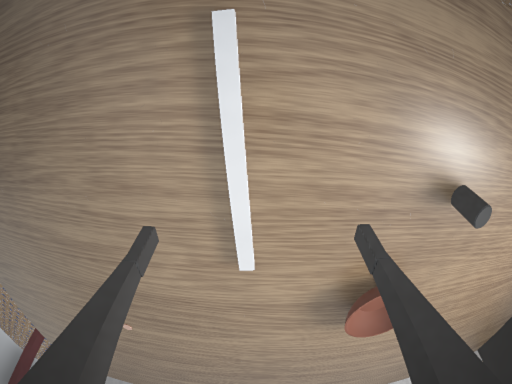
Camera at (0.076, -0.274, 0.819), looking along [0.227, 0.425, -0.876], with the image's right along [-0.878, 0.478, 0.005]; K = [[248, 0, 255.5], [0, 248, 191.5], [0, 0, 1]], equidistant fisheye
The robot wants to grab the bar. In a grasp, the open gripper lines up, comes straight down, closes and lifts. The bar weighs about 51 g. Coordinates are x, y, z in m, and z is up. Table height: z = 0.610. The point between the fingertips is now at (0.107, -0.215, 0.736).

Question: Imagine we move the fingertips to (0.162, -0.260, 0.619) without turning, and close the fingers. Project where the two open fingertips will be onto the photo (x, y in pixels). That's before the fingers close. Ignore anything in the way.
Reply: (130, 137) and (226, 132)

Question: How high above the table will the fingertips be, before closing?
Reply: 0.009 m

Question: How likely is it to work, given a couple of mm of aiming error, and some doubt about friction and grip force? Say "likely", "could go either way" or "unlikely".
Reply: unlikely
